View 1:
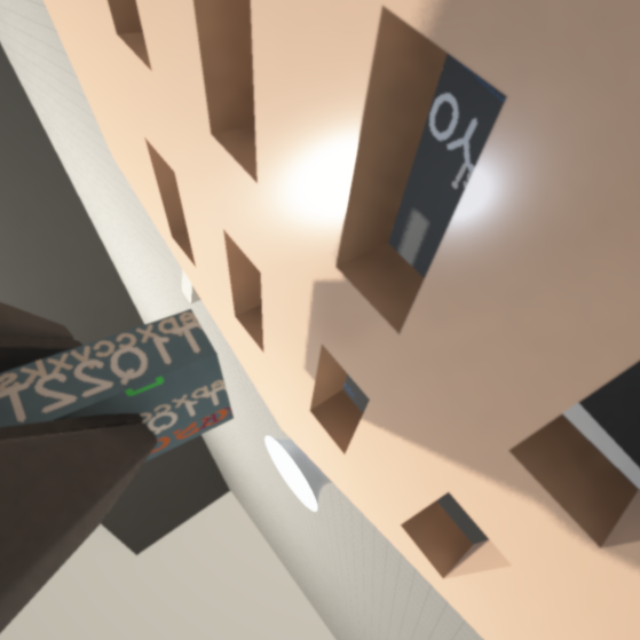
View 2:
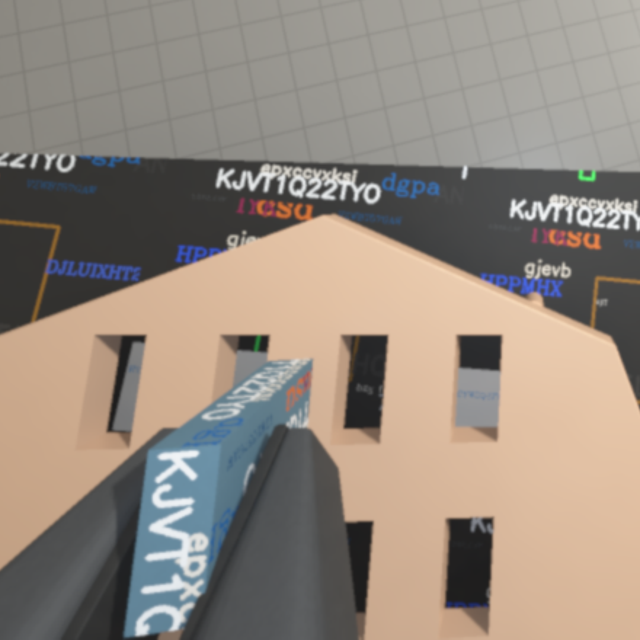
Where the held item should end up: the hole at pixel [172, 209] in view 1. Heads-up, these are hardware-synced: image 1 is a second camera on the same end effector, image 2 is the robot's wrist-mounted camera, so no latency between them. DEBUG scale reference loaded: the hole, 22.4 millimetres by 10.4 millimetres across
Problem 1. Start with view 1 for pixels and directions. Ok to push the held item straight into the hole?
No. Swing the held item's rear end 4° toward the bottom of the picture and 5° nearer to the camera, pivoting on its tip. Move the held item 26.2 mm toward the top of the picture and 23.7 mm further from the camera. Then slide it straight in.
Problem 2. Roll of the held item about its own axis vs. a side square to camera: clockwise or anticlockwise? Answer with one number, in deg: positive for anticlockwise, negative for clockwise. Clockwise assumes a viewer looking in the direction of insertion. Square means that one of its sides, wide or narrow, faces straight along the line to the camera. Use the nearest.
31
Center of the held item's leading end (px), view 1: (215, 369)
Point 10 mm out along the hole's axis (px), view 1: (117, 225)
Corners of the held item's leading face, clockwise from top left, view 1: (191, 308), (217, 353), (234, 418), (213, 381)
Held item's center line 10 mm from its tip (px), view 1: (144, 399)
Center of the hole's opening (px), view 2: (476, 387)
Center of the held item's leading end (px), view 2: (286, 414)
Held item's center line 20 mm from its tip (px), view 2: (239, 465)
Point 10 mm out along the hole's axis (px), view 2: (471, 405)
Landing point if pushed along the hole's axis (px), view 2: (310, 392)
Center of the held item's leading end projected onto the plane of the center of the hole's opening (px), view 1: (279, 336)
